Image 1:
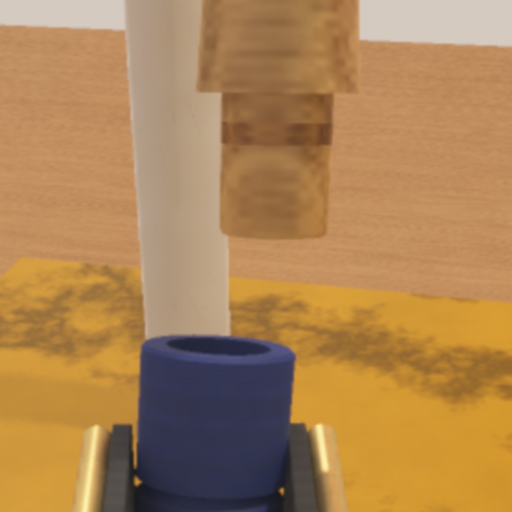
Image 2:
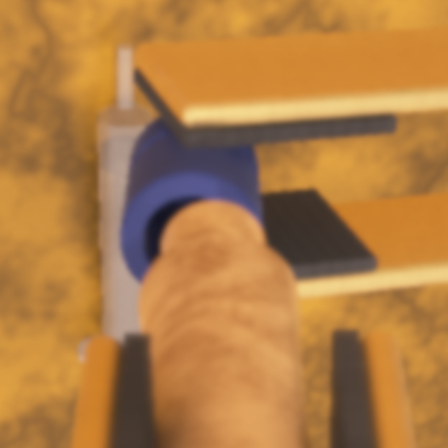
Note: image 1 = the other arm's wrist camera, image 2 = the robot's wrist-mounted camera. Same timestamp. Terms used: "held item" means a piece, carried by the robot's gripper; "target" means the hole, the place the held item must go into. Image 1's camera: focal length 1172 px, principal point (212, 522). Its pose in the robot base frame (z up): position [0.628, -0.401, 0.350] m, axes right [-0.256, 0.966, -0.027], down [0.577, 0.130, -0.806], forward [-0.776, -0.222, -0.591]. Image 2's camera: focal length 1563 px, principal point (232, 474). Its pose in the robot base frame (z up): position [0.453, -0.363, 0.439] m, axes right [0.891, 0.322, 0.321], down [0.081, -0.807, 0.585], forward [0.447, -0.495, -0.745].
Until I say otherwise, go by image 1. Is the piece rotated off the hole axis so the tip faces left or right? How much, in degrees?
right, 2.7°
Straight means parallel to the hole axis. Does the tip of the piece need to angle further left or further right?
Further left
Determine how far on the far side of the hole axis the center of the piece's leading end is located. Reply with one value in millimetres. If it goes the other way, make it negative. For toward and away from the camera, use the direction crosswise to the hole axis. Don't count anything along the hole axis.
-2.0
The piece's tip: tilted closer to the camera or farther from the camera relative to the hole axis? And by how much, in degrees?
farther, 2.7°
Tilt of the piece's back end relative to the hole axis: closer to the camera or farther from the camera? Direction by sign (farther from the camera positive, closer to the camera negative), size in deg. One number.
-2.7
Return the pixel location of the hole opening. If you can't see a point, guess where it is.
(218, 346)
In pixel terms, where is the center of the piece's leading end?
(273, 233)
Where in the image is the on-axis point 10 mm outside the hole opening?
(224, 246)
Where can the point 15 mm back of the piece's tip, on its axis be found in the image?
(278, 69)
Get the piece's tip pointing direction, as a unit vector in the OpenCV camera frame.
[-0.01, 0.94, 0.35]
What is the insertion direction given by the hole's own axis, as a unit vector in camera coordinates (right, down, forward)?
[-0.06, 0.95, 0.30]
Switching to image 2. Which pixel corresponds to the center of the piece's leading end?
(213, 246)
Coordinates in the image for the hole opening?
(191, 242)
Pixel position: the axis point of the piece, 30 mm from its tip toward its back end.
(227, 400)
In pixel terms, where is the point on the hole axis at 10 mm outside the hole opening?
(189, 279)
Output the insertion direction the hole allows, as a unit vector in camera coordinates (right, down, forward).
[-0.01, -0.53, 0.85]
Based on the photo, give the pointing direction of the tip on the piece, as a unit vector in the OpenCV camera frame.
[-0.05, -0.57, 0.82]
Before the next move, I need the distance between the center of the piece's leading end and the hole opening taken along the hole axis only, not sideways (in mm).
11.7 mm
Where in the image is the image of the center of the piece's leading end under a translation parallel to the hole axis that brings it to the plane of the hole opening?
(213, 203)
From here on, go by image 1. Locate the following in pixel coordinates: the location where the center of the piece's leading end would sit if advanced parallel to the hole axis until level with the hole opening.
(265, 352)
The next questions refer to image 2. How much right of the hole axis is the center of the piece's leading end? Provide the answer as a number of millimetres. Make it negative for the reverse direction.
2.4
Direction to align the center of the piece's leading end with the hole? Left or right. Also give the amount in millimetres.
left, 2.4 mm
